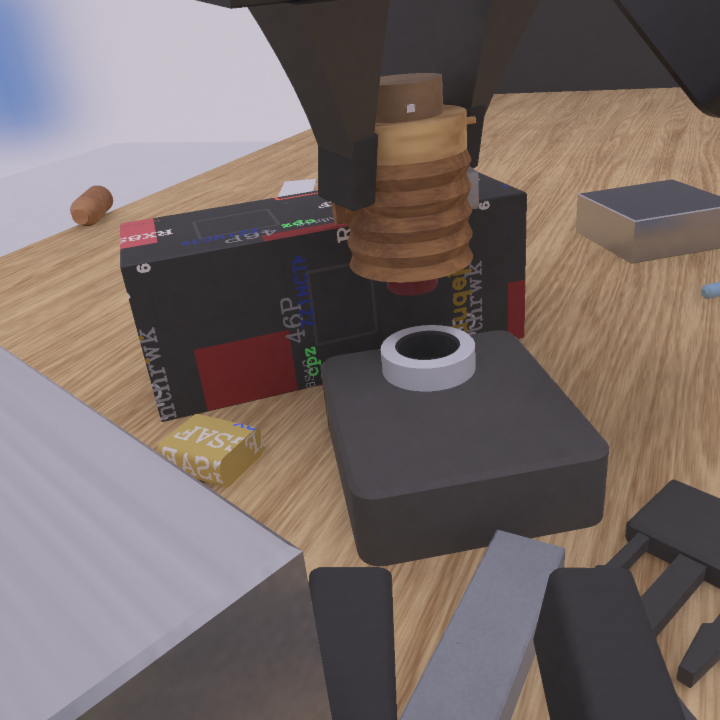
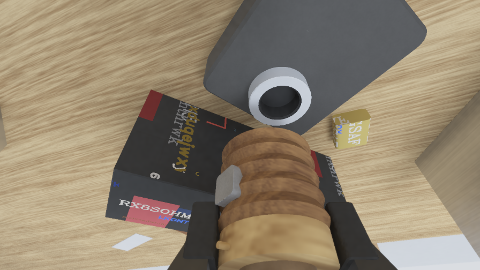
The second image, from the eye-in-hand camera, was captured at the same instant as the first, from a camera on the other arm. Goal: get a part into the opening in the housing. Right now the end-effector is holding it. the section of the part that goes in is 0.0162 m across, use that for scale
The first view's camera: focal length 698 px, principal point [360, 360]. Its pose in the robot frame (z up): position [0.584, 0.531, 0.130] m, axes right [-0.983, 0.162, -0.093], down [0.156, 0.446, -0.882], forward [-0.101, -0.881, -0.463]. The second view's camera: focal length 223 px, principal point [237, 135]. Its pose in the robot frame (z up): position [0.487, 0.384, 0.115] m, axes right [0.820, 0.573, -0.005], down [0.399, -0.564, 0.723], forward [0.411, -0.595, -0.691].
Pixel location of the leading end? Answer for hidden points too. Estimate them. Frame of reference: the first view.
[412, 286]

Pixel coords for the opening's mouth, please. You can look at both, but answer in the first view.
[427, 344]

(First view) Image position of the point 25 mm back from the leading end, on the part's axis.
[407, 209]

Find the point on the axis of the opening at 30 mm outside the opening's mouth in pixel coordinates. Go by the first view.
[422, 252]

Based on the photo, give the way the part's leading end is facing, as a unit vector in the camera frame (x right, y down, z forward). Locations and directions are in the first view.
[0.09, 0.88, 0.46]

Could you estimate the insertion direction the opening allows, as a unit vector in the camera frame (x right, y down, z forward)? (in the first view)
[0.09, 0.88, 0.46]

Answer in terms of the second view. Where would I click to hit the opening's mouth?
[279, 103]

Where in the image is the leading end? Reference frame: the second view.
[264, 143]

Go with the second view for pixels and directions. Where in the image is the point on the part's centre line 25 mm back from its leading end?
[269, 191]

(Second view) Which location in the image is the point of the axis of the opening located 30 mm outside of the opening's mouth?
[289, 153]

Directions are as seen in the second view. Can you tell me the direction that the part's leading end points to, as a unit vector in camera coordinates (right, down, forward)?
[0.01, -0.72, 0.69]

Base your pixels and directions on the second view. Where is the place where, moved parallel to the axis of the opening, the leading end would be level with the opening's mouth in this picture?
[261, 122]

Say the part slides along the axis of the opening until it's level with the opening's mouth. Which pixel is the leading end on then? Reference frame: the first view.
[415, 326]

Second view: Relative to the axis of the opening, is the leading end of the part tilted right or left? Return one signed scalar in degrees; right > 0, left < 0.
0

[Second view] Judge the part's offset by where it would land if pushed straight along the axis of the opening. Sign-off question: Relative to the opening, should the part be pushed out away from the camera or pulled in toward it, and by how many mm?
In toward the camera, 10 mm

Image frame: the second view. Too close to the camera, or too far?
Too far.
